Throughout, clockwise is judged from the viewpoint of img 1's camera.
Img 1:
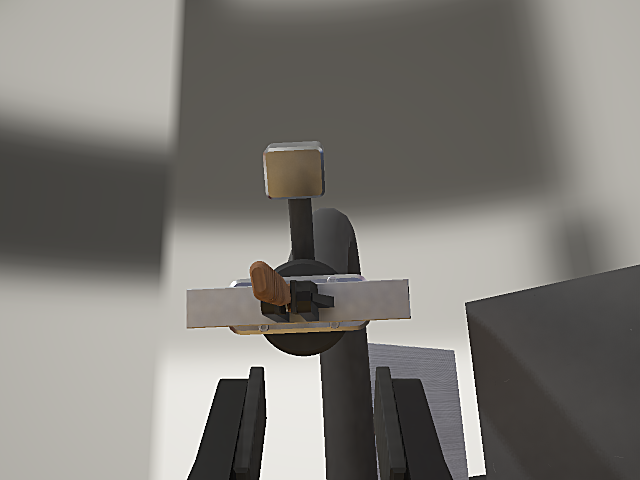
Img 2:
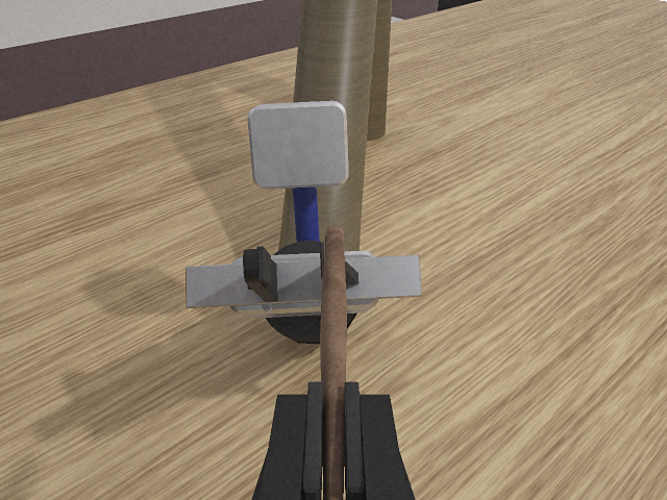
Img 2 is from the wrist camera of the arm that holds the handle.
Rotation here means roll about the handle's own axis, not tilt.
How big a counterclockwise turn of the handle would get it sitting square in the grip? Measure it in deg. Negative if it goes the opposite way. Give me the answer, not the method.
-9

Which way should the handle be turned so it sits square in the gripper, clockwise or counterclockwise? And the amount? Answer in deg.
9° clockwise
